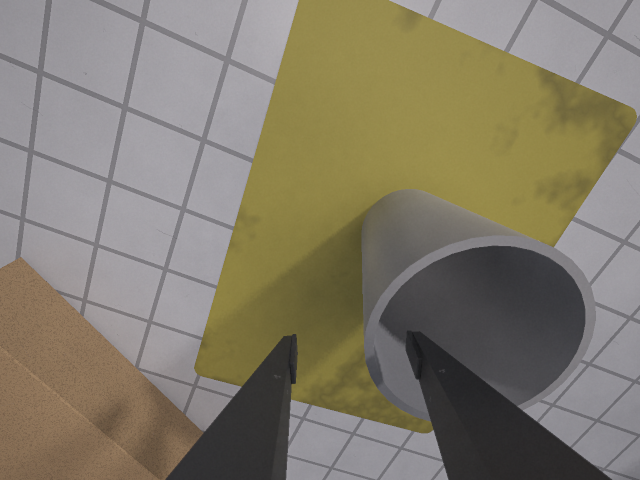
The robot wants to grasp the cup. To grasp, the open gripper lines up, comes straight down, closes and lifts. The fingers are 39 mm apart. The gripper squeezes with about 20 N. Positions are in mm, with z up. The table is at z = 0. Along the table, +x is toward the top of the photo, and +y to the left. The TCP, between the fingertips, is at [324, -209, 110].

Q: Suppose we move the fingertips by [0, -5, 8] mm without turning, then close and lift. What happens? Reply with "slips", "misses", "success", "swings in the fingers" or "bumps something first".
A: misses

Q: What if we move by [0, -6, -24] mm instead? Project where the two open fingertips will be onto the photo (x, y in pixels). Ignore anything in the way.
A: [313, 306] and [406, 303]

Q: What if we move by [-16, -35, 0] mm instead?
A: [391, 377] and [494, 374]

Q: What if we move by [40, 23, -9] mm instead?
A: [227, 231] and [342, 227]

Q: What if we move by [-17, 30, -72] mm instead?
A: [251, 286] and [320, 283]

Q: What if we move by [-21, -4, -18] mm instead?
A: [309, 356] and [399, 353]

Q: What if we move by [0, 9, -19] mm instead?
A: [278, 313] and [373, 310]

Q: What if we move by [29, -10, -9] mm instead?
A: [323, 259] and [435, 256]

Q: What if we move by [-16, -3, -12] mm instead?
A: [306, 355] and [402, 352]
